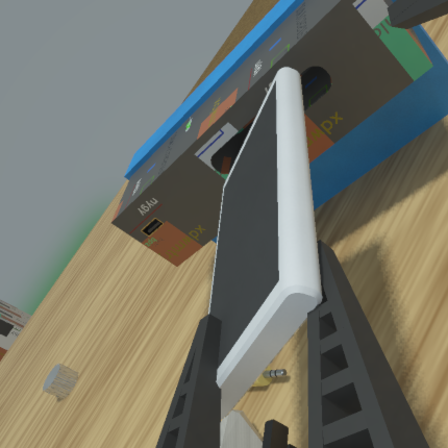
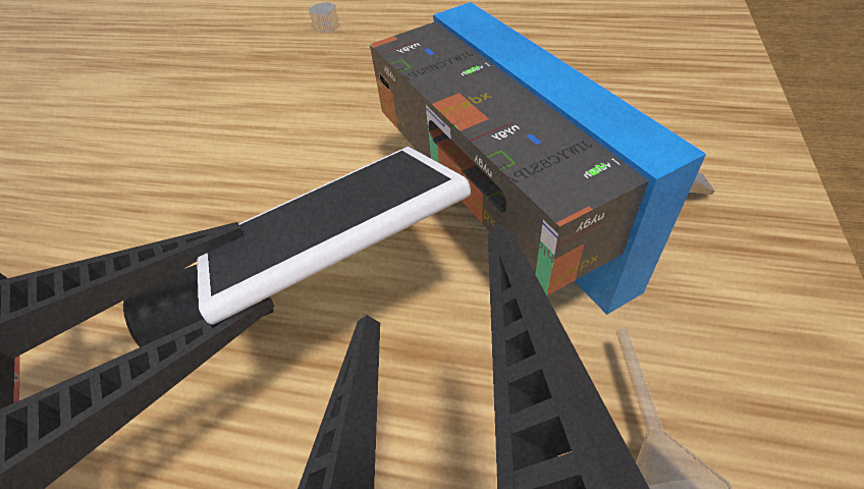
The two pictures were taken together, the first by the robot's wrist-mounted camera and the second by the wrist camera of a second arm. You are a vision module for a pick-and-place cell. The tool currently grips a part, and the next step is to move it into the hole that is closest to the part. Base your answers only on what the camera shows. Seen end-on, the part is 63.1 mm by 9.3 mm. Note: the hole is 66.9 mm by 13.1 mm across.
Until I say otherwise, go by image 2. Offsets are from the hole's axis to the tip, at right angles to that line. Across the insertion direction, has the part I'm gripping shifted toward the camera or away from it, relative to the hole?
It has shifted toward the camera.

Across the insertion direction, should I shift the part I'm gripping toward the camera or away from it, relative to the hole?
I should shift it away from the camera.

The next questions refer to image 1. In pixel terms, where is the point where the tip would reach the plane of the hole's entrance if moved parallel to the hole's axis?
(260, 120)

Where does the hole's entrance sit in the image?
(267, 125)

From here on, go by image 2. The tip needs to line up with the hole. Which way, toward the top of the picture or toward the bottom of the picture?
down

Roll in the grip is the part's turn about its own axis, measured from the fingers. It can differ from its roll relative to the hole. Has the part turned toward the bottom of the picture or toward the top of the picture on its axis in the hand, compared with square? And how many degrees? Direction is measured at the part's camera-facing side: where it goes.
21.1° up

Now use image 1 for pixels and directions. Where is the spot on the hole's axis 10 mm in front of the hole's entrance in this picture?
(266, 136)

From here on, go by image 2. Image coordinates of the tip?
(437, 168)

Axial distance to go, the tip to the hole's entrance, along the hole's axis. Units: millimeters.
14 mm

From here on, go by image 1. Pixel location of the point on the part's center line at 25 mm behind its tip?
(257, 172)

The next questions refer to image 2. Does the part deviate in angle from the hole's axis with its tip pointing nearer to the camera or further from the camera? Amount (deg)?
1.7° nearer

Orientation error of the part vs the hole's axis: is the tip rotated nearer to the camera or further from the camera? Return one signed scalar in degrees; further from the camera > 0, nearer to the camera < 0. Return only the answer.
-1.7

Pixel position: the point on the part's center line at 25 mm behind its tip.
(387, 191)

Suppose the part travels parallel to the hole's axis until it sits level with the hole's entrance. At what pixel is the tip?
(463, 156)

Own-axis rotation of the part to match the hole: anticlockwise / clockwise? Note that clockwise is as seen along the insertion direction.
clockwise

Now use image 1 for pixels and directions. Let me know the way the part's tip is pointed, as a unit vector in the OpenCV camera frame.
[0.01, -0.70, 0.72]

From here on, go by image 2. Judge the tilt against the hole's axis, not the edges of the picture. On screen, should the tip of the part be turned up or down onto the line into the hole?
down

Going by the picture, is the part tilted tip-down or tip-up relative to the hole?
tip-up

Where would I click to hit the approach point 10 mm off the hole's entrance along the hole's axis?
(445, 171)

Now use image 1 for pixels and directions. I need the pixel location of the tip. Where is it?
(258, 136)

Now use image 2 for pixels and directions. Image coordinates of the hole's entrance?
(464, 163)

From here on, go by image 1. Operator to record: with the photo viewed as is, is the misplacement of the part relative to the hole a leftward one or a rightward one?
Leftward

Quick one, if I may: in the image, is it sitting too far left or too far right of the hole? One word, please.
left
